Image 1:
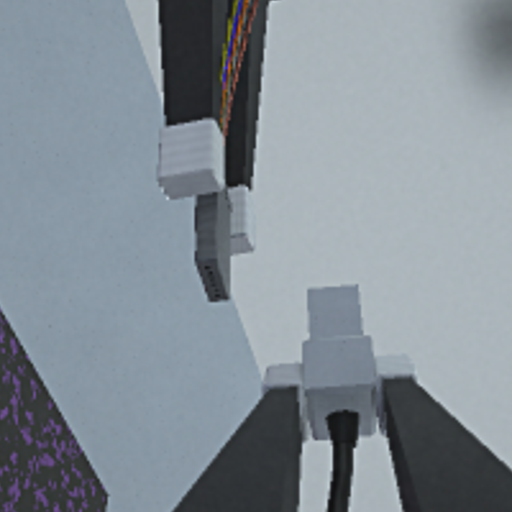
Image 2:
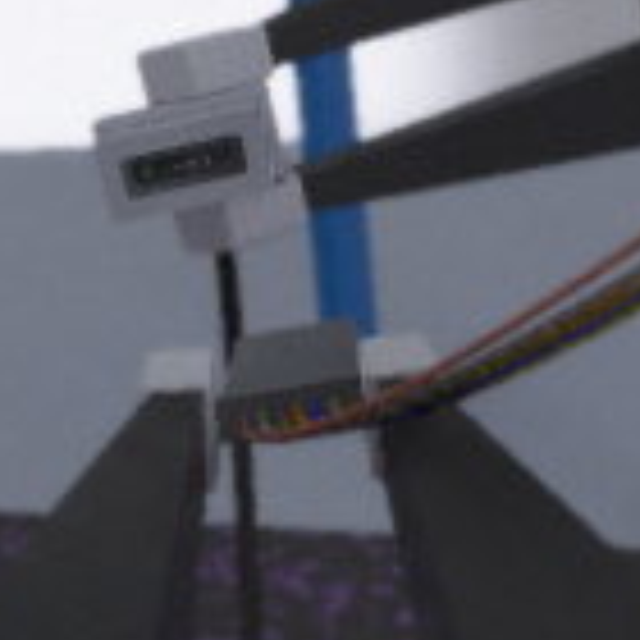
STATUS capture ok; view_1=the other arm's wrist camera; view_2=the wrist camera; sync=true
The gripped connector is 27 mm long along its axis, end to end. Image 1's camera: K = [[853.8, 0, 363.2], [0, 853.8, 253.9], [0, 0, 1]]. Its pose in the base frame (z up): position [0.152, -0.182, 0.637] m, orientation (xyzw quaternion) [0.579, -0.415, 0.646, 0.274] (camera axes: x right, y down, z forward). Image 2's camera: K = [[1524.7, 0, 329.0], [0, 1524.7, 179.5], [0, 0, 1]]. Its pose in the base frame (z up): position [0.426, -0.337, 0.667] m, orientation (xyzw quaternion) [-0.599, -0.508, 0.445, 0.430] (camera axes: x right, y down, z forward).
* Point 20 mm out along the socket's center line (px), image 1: (328, 236)
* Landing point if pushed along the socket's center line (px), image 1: (212, 299)
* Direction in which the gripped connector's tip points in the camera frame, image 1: [0.09, 0.79, -0.60]
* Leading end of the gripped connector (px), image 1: (212, 282)
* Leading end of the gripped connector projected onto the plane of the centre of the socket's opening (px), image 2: (298, 334)
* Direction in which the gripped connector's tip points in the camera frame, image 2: [0.02, -0.16, 0.99]
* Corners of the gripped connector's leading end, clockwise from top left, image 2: (237, 336), (354, 315), (361, 349), (244, 370)

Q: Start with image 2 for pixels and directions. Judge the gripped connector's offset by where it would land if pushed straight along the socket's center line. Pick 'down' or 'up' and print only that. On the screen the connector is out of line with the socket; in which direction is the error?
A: down

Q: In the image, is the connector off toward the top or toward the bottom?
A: Bottom
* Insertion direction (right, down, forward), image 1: [0.09, 0.82, -0.56]
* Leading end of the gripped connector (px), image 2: (299, 342)

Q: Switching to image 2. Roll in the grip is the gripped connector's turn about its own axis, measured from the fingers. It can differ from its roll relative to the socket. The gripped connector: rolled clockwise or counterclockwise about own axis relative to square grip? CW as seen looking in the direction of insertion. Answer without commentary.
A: Counterclockwise
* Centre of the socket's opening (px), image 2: (183, 166)
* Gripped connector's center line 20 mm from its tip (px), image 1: (214, 208)

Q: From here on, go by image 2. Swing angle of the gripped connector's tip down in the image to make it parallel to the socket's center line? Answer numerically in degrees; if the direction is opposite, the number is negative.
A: 1
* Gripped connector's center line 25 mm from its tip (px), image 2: (290, 403)

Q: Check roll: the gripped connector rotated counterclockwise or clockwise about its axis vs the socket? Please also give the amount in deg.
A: Clockwise, 2°

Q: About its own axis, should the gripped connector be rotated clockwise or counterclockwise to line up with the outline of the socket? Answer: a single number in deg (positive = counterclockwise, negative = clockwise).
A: 2
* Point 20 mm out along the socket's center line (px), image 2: (172, 190)

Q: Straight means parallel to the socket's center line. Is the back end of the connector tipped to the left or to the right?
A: left

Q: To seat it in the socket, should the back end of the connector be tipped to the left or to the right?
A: right
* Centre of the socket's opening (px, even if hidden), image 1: (334, 312)
